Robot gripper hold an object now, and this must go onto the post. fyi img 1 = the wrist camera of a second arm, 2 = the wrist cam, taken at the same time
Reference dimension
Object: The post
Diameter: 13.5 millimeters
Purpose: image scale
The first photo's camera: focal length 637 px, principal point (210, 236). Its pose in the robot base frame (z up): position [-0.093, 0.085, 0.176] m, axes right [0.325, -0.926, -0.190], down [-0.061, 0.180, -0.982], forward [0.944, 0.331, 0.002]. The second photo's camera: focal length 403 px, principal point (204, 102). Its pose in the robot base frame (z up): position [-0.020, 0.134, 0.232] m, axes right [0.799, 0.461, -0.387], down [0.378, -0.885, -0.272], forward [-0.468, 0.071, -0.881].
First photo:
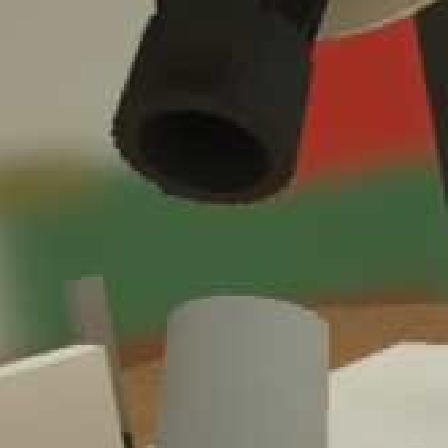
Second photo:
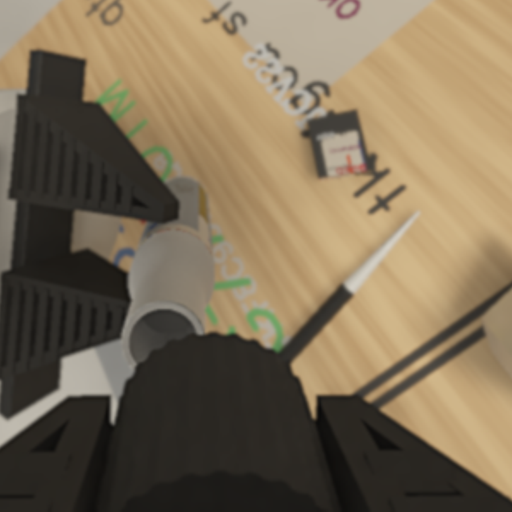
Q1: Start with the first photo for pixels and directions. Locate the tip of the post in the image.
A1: (248, 323)

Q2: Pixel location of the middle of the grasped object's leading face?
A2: (202, 154)

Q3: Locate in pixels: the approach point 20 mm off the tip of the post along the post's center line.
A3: (261, 129)

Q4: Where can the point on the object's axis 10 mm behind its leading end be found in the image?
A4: (220, 83)

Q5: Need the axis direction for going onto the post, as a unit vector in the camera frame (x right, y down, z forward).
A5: [-0.09, 0.89, -0.44]

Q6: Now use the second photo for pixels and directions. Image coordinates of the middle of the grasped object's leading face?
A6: (212, 416)

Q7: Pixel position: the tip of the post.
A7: (163, 342)

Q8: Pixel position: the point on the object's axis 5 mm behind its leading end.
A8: (214, 465)

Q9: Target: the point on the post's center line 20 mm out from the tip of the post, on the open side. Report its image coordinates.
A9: (148, 458)

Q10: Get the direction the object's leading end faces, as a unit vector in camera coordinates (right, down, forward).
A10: [-0.02, -0.16, 0.99]

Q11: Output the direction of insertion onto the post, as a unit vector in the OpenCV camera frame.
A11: [-0.02, -0.04, 1.00]

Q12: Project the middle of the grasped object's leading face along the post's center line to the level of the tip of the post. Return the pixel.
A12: (208, 309)

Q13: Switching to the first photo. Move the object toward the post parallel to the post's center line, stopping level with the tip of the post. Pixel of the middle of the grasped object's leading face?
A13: (181, 340)

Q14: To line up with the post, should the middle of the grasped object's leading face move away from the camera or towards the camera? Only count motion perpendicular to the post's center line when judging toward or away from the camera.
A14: Towards

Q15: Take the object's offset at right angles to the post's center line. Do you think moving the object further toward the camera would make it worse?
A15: No

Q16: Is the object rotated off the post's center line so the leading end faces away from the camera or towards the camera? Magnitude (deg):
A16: 0 degrees

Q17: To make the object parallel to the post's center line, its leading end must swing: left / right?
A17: Right

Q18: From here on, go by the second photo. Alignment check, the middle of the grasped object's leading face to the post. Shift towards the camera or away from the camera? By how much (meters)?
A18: Away, 0.006 m

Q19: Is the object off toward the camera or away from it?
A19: toward
